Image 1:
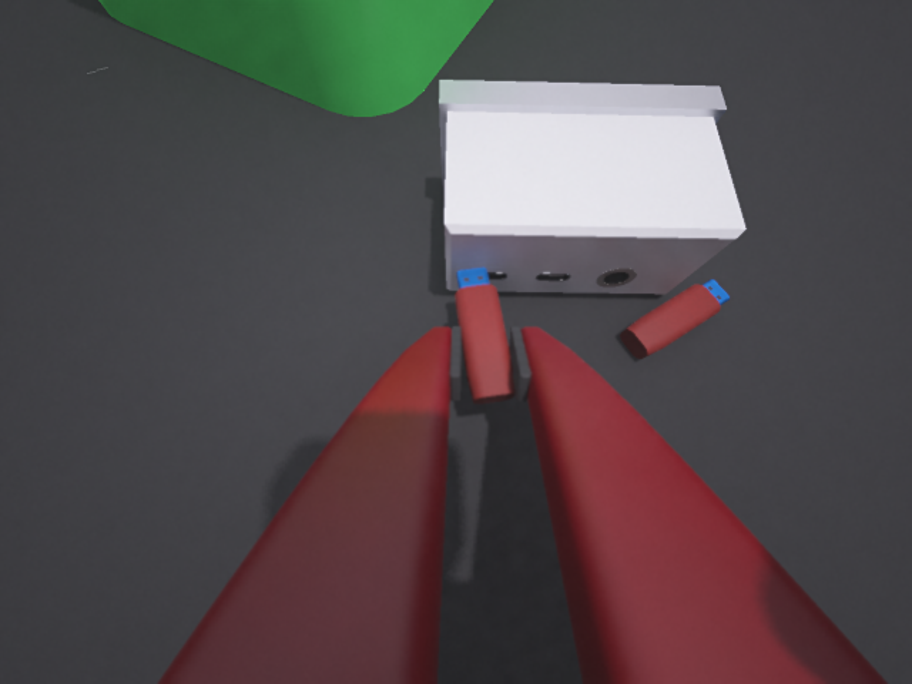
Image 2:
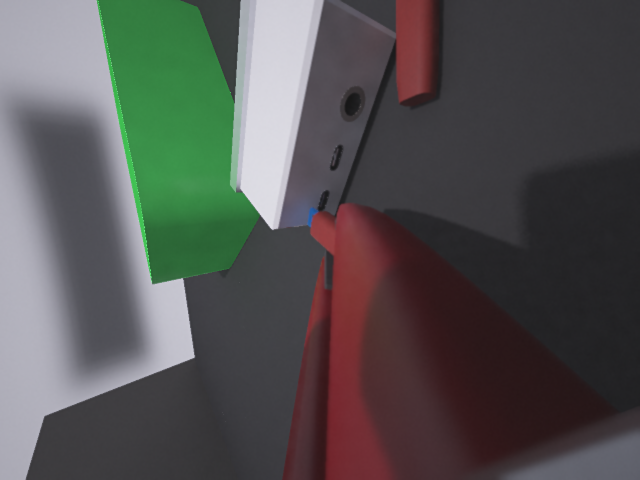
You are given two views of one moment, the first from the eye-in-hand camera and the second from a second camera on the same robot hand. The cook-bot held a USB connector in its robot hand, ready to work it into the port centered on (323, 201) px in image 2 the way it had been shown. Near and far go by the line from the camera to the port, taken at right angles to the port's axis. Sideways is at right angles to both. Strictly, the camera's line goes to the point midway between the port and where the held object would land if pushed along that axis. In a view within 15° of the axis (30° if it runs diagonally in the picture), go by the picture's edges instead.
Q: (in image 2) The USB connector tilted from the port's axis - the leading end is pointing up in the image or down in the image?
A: Down
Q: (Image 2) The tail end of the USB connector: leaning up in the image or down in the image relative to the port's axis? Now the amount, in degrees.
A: Up, 5°
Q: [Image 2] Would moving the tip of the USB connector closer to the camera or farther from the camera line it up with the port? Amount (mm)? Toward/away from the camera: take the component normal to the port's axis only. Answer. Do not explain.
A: Farther, 2 mm
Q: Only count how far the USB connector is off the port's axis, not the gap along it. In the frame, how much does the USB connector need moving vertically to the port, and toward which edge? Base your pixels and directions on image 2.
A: 8 mm, toward the top edge
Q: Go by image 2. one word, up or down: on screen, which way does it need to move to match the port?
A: up
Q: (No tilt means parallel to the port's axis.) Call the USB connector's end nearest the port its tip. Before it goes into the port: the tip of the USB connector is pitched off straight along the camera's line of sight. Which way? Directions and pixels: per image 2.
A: Away from the lens
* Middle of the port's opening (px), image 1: [489, 276]
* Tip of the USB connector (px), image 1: [471, 270]
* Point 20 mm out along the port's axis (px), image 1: [491, 341]
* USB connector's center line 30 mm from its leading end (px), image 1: [490, 377]
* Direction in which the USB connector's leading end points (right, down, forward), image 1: [-0.13, -0.92, 0.36]
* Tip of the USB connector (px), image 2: [310, 216]
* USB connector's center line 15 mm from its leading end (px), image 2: [331, 233]
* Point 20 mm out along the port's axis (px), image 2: [353, 227]
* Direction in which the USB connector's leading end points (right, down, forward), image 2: [-0.54, -0.49, 0.69]
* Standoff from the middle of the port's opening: 2 mm
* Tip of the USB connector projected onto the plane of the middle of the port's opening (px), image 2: [308, 213]
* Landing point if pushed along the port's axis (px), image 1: [471, 264]
